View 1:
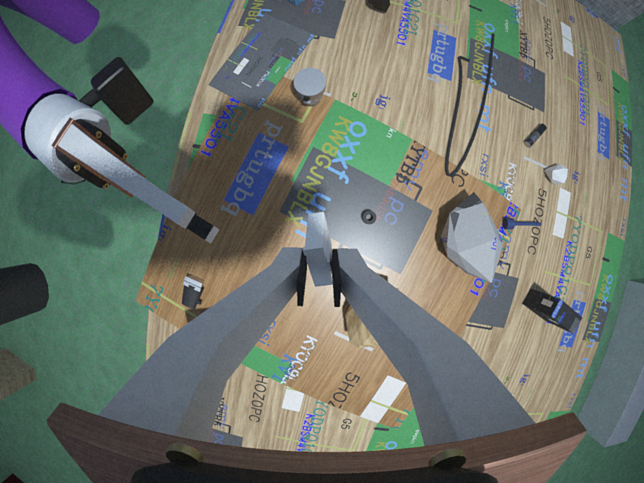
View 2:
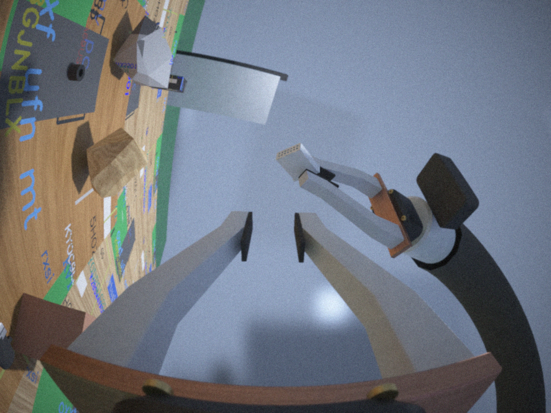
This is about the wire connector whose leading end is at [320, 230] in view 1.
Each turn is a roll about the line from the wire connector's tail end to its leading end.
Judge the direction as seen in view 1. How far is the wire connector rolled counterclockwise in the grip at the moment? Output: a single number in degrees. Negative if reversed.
+13
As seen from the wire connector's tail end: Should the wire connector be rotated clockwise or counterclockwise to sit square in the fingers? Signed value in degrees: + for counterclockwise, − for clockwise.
-13
